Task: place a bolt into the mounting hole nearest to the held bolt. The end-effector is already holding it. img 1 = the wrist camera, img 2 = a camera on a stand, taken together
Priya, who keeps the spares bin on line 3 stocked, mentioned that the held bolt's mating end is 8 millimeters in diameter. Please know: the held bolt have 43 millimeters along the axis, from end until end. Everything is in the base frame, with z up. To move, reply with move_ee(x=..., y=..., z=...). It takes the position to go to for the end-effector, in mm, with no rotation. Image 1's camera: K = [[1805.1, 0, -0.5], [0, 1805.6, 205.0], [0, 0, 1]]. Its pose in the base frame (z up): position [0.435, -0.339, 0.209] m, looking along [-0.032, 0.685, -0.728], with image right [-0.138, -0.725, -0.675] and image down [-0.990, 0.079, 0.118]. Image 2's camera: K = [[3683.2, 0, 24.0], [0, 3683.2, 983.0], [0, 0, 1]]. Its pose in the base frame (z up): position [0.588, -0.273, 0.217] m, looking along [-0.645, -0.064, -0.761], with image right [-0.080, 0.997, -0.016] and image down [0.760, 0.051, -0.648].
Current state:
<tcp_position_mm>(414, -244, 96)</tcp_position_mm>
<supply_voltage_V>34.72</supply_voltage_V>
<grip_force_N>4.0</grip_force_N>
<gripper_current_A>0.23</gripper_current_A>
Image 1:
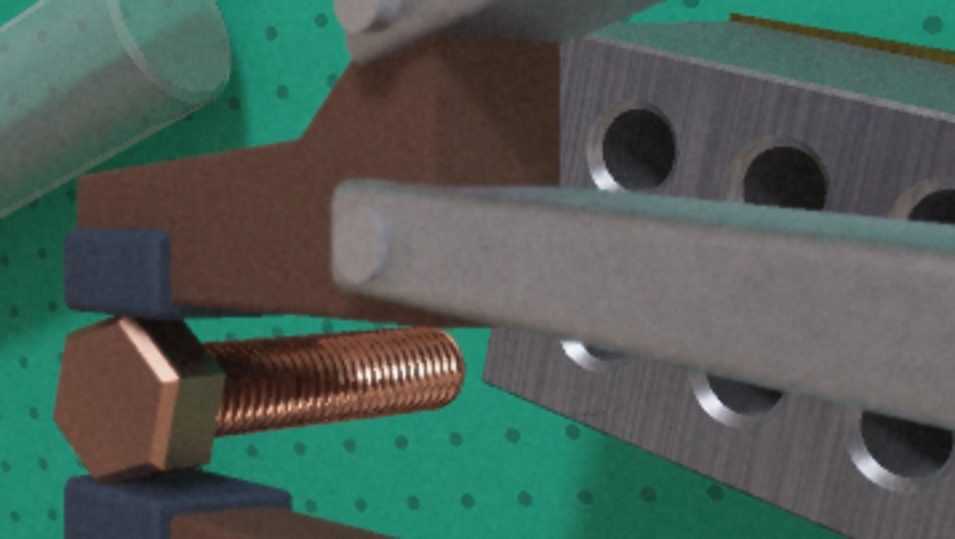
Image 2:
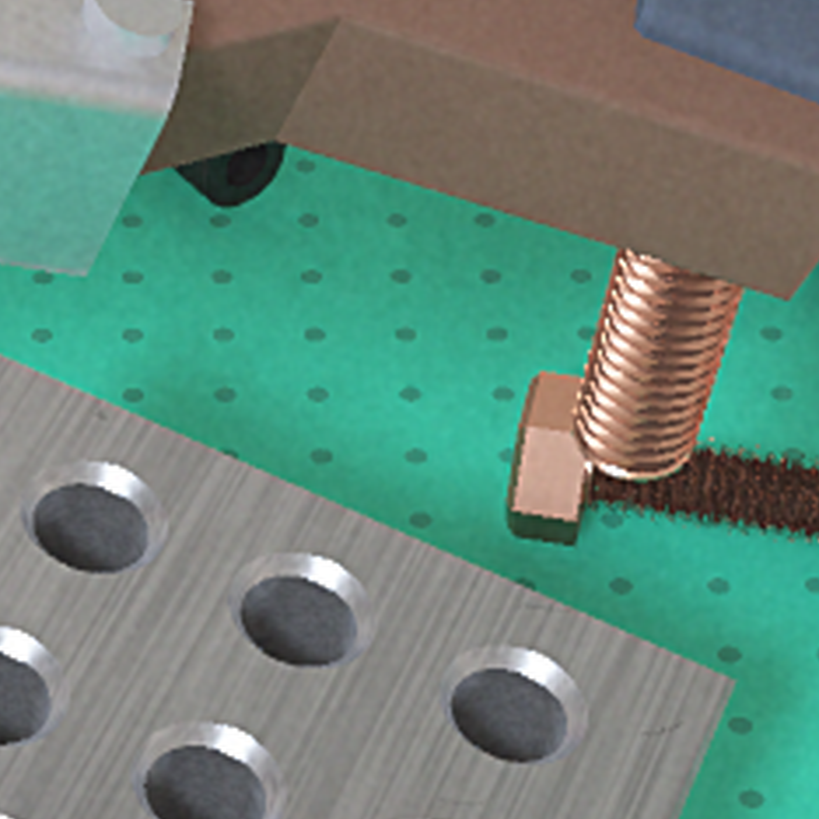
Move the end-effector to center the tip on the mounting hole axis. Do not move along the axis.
move_ee(x=416, y=-244, z=96)

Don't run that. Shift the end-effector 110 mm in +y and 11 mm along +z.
move_ee(x=414, y=-134, z=107)
